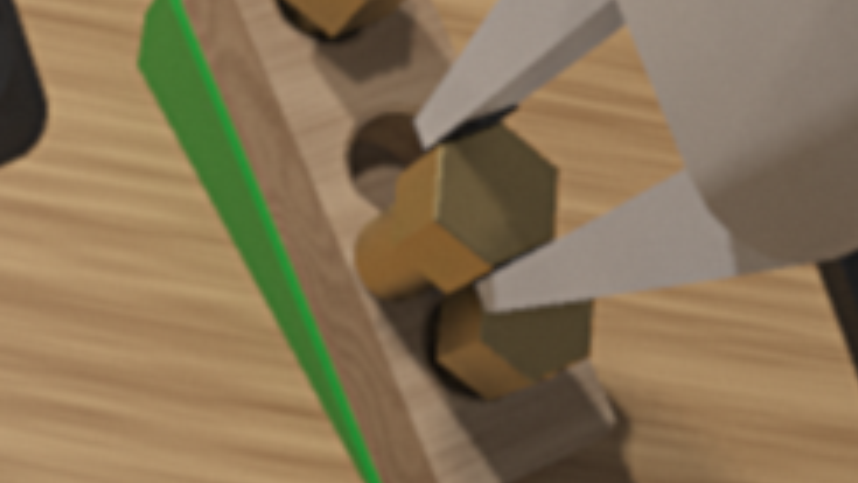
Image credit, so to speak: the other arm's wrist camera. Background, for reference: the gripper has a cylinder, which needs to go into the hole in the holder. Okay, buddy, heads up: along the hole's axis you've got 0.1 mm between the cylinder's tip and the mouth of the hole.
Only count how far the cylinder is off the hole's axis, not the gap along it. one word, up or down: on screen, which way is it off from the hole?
down
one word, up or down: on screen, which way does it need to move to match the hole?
up
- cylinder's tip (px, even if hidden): (394, 258)
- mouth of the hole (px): (403, 162)
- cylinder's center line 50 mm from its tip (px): (495, 195)
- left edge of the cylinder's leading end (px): (356, 258)
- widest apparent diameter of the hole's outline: 110 px
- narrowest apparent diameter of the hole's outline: 99 px
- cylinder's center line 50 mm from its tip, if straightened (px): (495, 195)
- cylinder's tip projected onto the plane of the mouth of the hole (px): (394, 258)
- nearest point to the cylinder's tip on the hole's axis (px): (403, 161)
